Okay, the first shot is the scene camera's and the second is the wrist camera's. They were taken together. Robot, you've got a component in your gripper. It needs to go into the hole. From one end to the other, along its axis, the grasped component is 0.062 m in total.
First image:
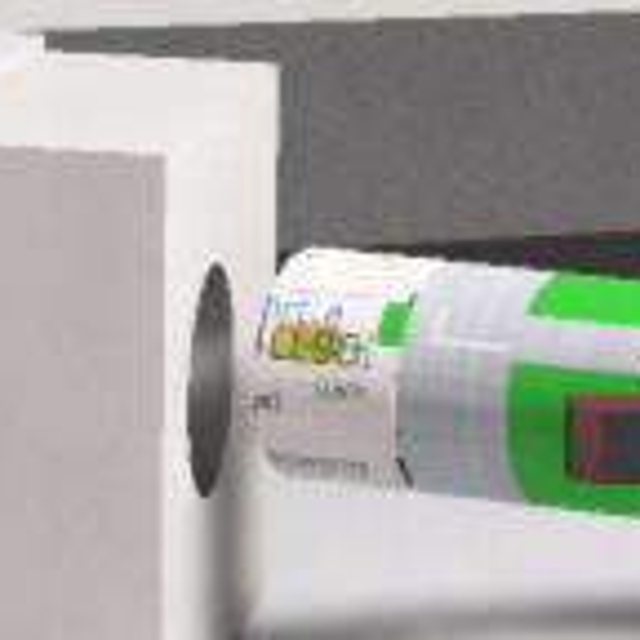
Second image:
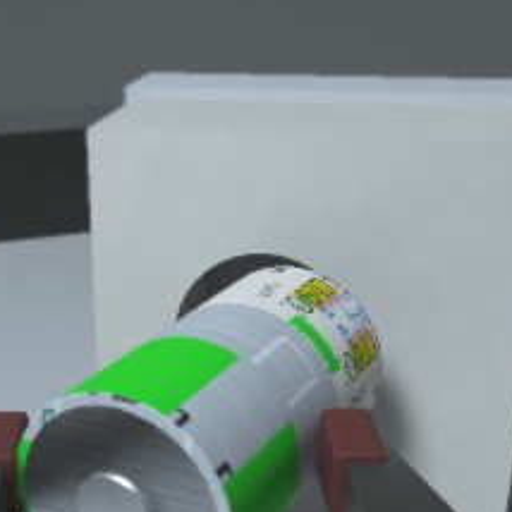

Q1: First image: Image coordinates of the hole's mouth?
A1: (211, 380)

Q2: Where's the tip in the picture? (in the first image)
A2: (301, 362)

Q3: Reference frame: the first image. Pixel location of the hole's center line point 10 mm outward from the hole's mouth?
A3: (281, 384)

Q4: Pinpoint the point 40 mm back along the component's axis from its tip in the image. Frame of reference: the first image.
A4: (562, 391)

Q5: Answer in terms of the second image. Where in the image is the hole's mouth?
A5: (261, 340)

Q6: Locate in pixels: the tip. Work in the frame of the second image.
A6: (292, 357)

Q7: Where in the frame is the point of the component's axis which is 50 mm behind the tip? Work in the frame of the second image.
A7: (157, 475)

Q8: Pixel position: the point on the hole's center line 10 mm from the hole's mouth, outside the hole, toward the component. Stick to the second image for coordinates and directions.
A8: (253, 359)

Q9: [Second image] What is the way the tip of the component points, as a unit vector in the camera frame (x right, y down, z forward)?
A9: [0.48, -0.39, 0.79]

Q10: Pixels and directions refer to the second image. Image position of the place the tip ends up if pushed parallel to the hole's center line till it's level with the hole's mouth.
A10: (299, 334)

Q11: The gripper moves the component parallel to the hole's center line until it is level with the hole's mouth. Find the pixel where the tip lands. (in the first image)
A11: (220, 358)

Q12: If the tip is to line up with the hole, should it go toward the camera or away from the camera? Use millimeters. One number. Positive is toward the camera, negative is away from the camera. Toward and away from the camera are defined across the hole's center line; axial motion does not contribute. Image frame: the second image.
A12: -3.5

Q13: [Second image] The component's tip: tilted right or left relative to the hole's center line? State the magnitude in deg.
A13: right, 15°

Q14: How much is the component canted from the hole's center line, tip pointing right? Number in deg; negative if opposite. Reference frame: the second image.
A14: 15

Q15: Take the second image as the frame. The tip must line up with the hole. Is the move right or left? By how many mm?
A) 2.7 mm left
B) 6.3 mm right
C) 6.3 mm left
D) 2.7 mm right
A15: C

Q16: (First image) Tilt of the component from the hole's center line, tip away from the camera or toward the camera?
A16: away

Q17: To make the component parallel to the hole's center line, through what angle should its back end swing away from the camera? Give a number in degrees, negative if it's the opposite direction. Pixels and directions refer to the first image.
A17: 15
